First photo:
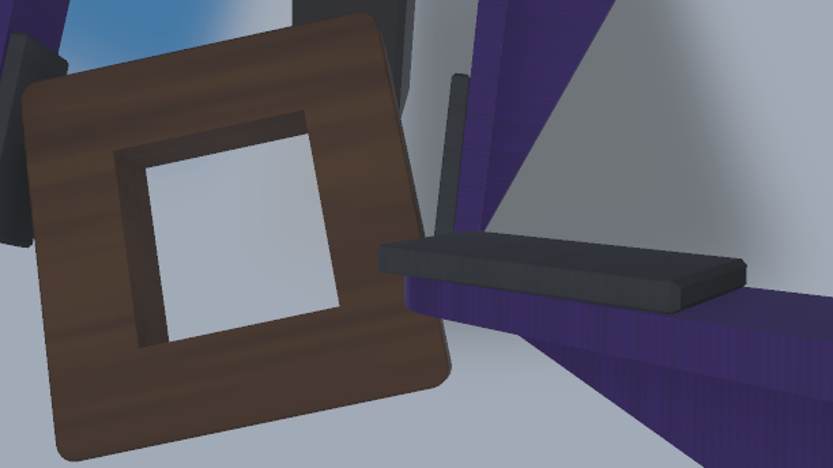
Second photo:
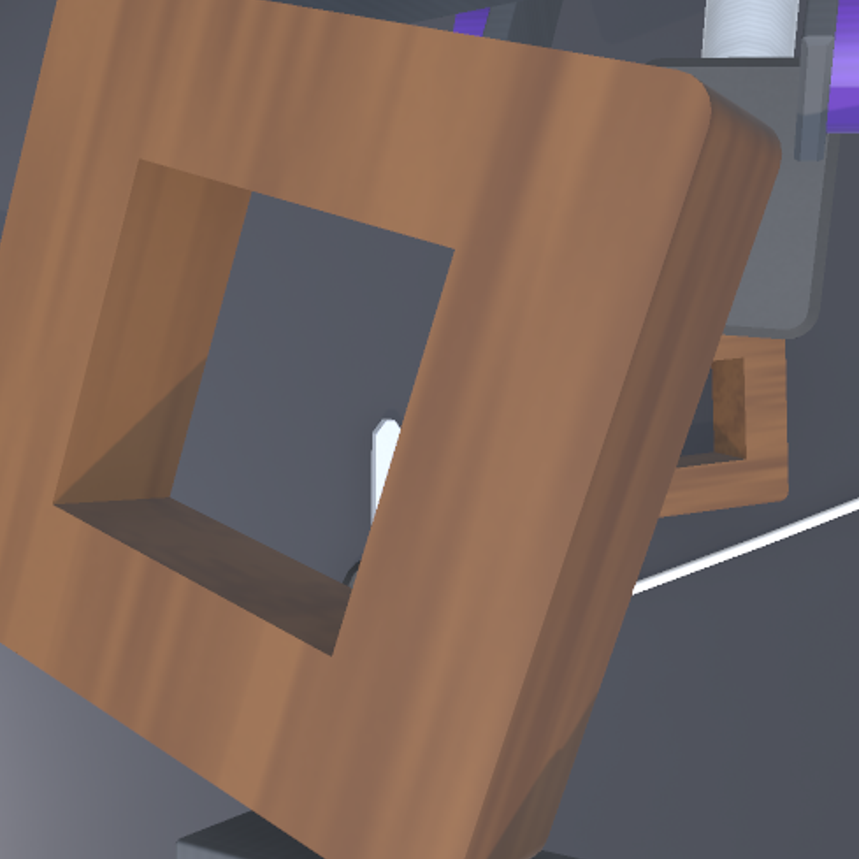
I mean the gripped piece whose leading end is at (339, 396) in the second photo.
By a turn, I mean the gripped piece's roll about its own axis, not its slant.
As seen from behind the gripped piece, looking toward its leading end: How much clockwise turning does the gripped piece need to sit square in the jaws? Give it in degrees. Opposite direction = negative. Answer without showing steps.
-18

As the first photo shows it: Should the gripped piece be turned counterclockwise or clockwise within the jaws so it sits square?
Clockwise

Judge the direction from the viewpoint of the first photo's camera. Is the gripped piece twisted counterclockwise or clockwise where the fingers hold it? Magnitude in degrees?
18° counterclockwise

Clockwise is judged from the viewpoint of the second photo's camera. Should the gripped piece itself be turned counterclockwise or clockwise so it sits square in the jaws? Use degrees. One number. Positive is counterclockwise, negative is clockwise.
18
